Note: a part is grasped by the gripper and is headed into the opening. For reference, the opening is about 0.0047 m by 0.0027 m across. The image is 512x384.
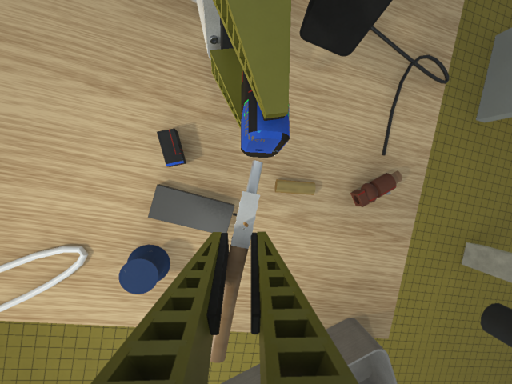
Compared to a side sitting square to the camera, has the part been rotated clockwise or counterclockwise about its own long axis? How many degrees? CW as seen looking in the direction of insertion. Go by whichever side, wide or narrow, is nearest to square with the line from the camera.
Unclear from this view: probably between 39.0° clockwise and 3.0° counterclockwise. A closer look or another angle would help.
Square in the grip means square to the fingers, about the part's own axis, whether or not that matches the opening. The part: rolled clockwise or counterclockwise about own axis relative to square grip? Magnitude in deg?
Unclear from this view: somewhere between 15.0° clockwise and 28.0° counterclockwise. I'd look again from closer, or from another side.
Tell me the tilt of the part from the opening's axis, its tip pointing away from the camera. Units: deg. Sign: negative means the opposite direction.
-1.3
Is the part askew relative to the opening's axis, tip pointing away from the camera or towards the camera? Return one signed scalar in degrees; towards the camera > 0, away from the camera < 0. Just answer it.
1.3
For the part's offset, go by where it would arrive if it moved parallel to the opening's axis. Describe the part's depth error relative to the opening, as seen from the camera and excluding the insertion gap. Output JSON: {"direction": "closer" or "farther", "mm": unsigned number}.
{"direction": "closer", "mm": 22.2}
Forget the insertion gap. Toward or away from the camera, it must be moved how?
Away from the camera
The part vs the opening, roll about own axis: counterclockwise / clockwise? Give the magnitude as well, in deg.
Hard to tell from this view: probably between 15.0° clockwise and 27.0° counterclockwise. A closer look or another angle would help.
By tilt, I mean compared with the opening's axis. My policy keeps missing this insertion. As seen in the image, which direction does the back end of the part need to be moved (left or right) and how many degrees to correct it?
Right, 12.0 degrees
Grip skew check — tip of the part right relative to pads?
yes
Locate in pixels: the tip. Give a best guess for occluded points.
(257, 161)
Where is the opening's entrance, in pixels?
(259, 150)
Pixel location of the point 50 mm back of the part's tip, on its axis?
(228, 297)
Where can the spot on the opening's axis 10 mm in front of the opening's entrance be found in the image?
(259, 169)
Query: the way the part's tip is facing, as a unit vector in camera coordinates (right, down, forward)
[0.21, -0.97, 0.10]
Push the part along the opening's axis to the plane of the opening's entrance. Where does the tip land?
(257, 130)
